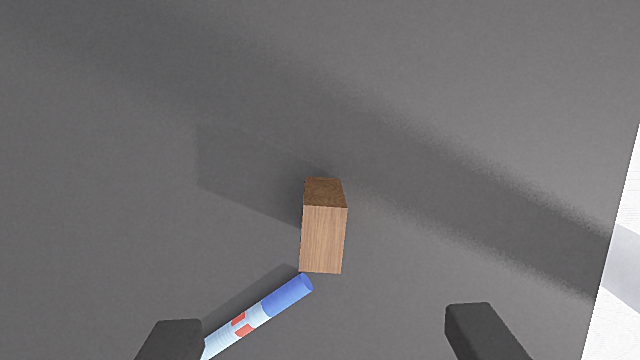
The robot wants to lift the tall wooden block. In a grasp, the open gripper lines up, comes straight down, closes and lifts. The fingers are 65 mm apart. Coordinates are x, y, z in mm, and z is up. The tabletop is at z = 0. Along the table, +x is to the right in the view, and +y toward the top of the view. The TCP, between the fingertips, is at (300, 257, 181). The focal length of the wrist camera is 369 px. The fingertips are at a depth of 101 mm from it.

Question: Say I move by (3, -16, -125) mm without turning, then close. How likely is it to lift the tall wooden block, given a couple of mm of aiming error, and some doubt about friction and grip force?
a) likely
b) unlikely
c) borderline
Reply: c

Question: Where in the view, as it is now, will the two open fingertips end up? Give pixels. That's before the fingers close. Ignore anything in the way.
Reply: (269, 213) and (375, 208)

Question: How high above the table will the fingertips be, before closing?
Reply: 56 mm
